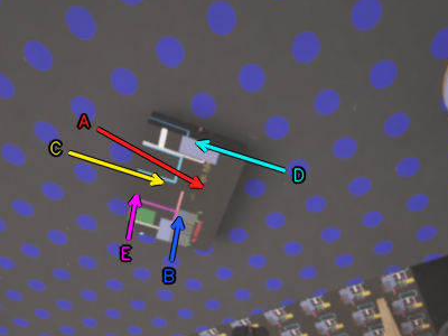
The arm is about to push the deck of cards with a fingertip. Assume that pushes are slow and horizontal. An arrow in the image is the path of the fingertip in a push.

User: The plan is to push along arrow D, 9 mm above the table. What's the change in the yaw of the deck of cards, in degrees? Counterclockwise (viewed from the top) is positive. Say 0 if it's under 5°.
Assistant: 30
